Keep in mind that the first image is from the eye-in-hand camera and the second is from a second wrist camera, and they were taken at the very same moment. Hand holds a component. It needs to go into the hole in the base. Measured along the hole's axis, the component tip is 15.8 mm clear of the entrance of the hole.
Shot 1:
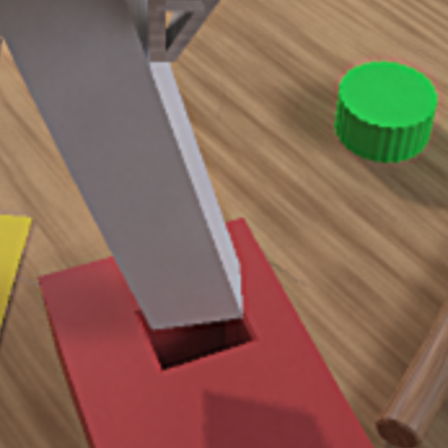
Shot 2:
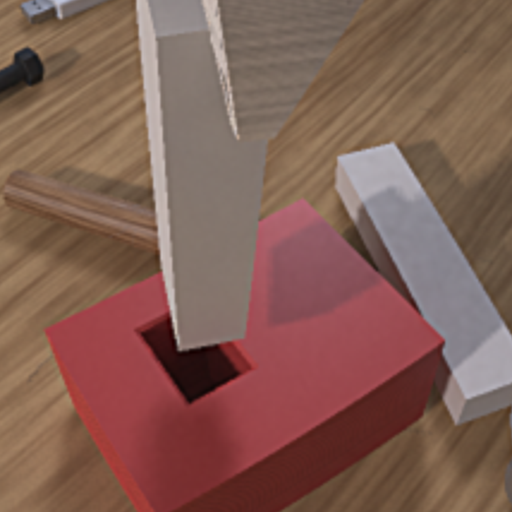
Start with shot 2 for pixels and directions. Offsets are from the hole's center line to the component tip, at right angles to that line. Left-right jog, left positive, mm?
3 mm
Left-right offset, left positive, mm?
-3 mm
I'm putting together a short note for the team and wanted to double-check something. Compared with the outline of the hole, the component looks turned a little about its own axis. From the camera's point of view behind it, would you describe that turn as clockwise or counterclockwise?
Clockwise
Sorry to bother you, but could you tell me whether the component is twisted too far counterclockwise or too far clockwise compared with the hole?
Clockwise
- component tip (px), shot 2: (202, 301)
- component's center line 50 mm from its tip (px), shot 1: (128, 139)
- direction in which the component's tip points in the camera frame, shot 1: [0.25, 0.76, 0.60]
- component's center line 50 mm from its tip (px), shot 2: (201, 162)
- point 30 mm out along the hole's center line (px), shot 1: (194, 245)
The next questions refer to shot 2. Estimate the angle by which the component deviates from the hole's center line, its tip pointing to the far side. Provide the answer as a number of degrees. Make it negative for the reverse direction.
+13
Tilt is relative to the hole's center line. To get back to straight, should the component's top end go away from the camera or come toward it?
Away
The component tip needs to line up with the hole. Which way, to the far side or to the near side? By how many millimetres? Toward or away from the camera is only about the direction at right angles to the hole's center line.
0 mm
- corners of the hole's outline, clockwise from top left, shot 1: (138, 313), (226, 286), (253, 338), (162, 369)
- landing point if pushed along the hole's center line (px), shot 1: (196, 336)
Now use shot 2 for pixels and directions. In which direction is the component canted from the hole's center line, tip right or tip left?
left
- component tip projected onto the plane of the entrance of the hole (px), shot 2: (207, 344)
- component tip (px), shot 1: (196, 297)
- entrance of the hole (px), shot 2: (194, 348)
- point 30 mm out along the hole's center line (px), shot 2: (182, 260)
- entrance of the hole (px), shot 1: (195, 326)
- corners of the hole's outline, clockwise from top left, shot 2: (138, 330), (200, 298), (253, 365), (188, 402)
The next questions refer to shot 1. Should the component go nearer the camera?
No
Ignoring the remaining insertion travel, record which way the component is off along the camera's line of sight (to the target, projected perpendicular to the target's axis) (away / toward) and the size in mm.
Toward, 3 mm
